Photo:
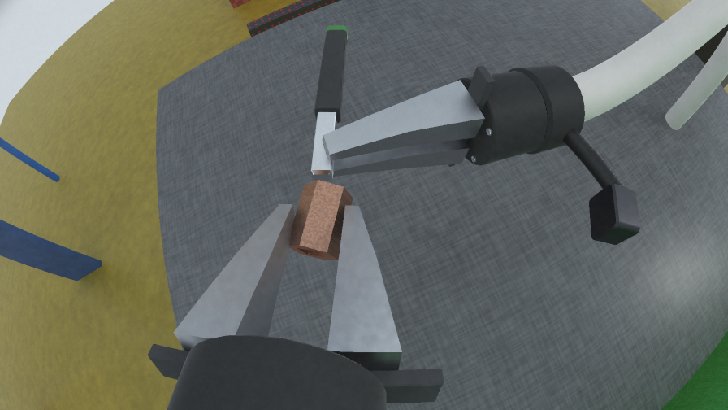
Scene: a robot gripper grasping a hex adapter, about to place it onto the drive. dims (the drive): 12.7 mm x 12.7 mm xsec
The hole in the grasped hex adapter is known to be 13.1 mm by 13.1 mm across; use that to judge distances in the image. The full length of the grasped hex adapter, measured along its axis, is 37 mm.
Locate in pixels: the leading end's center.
[328, 191]
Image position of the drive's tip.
[321, 177]
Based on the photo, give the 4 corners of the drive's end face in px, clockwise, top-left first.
[312, 173], [329, 173], [331, 182], [314, 181]
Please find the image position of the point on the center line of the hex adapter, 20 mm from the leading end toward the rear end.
[319, 223]
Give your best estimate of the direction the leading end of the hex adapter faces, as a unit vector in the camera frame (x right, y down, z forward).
[0.21, -0.92, 0.34]
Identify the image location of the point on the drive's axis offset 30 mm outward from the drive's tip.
[318, 223]
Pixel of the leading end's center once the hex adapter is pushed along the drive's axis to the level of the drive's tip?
[330, 170]
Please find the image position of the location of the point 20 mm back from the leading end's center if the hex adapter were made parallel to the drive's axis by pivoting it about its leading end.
[326, 223]
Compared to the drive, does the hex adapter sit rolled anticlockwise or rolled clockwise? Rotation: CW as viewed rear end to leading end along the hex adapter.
anticlockwise
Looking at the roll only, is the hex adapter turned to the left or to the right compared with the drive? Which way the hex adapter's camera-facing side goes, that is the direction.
left
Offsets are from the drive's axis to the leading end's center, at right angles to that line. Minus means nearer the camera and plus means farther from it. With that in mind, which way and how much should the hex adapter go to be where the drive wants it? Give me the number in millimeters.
+10 mm
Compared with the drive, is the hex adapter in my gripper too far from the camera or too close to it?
It's too close to the camera.
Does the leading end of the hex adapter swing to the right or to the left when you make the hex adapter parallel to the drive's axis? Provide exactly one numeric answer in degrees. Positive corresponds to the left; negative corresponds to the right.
11
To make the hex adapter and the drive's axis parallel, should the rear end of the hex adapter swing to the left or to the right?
right
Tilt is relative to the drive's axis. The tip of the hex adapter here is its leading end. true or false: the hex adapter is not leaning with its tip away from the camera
true
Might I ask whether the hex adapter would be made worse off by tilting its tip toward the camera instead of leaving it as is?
Yes
